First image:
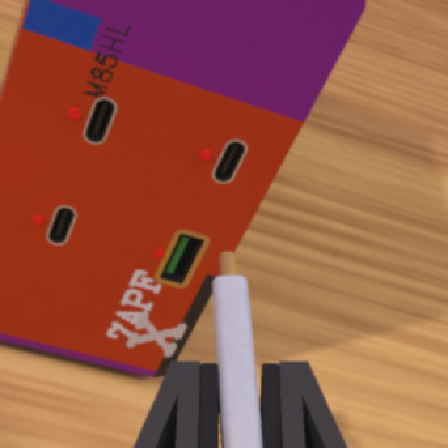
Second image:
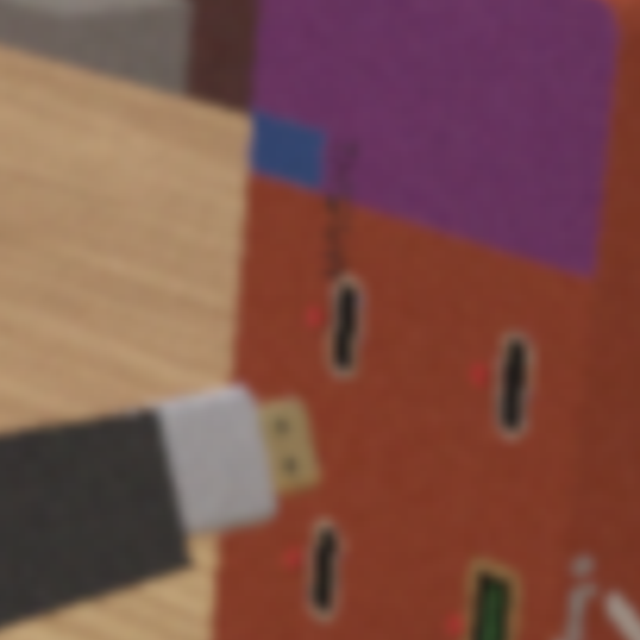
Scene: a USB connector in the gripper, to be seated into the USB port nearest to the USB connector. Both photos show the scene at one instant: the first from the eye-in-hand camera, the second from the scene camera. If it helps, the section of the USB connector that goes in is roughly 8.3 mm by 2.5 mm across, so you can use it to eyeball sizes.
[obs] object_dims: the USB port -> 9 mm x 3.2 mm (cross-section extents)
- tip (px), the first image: [226, 268]
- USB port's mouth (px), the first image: [229, 161]
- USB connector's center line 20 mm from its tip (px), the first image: [234, 366]
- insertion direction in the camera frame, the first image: [-0.02, -0.71, 0.71]
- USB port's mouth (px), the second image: [513, 385]
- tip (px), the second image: [304, 443]
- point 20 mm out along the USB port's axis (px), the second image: [348, 408]
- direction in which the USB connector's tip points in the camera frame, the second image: [0.83, -0.16, 0.53]
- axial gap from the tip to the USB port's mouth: 25.0 mm
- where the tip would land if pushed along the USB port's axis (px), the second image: [512, 413]
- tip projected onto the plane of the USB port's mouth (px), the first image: [224, 173]
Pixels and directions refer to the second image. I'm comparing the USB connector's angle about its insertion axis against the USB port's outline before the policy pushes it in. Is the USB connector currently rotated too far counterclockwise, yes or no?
Yes.
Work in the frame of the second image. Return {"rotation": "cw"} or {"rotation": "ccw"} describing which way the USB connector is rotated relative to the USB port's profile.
{"rotation": "ccw"}
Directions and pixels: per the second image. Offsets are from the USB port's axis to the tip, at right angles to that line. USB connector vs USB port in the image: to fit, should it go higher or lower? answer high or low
high
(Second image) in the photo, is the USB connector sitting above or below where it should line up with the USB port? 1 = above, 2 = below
2
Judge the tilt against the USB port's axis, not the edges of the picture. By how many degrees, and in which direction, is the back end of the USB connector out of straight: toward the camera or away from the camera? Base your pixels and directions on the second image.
3°, toward the camera
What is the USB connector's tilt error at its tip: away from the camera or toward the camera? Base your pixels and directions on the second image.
The tip is off by 3° away from the camera.
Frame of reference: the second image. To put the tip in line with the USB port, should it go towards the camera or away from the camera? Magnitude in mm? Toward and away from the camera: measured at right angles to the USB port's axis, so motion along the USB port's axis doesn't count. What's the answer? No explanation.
0.8 mm towards
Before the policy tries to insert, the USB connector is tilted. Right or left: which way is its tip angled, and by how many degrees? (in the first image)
Left, 2 degrees
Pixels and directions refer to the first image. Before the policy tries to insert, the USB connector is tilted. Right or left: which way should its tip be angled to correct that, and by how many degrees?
Right, 2 degrees
